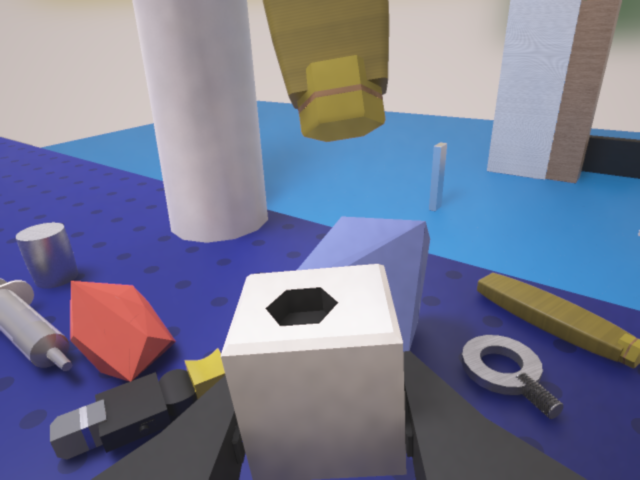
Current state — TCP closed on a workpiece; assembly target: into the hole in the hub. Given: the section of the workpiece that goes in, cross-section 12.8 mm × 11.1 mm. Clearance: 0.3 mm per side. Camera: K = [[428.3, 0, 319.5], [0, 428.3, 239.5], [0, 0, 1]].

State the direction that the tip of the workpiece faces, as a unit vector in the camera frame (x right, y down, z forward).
[0.13, 0.99, -0.03]

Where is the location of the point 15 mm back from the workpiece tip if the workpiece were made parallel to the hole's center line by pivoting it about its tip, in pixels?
(334, 18)

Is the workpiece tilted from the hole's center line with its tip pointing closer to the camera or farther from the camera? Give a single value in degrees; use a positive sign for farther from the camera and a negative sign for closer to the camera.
-27

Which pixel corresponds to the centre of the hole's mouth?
(301, 305)

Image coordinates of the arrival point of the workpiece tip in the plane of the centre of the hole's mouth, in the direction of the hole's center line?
(357, 300)

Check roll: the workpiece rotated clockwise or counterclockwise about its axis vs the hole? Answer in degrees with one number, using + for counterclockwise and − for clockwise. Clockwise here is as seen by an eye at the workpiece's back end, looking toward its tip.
-2

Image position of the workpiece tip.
(343, 130)

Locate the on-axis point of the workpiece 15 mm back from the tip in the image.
(330, 33)
